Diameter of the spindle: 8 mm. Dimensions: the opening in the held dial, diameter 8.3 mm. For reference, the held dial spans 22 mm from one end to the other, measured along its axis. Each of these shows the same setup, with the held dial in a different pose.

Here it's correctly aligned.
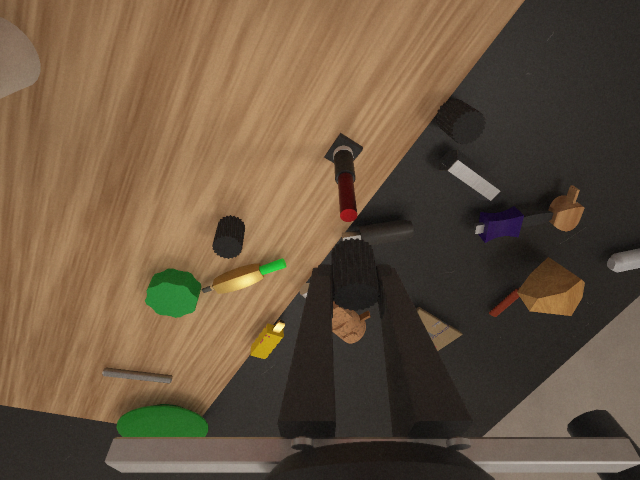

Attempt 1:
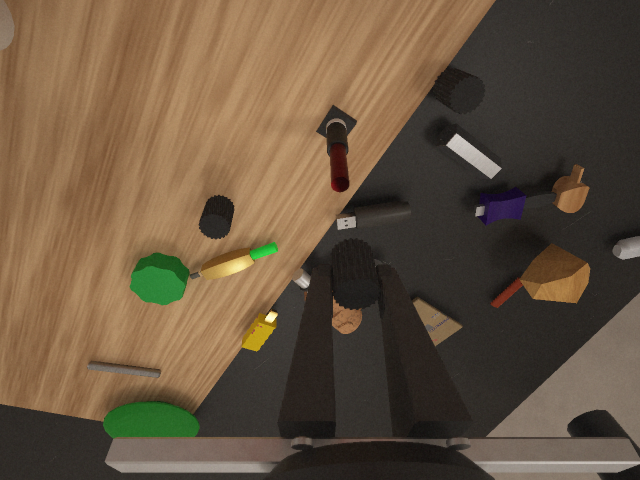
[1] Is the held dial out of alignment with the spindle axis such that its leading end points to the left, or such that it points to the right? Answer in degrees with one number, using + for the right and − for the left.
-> -2
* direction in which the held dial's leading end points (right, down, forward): [-0.02, -0.63, 0.77]

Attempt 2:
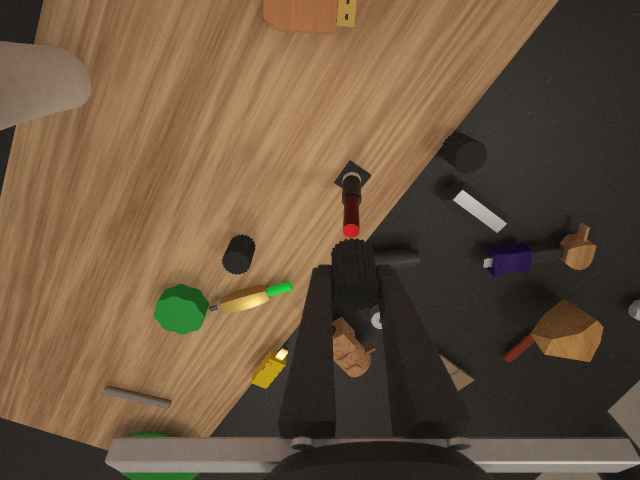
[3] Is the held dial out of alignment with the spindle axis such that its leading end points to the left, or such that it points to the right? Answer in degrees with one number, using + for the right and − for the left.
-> -4
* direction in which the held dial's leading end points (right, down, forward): [0.00, -0.70, 0.71]
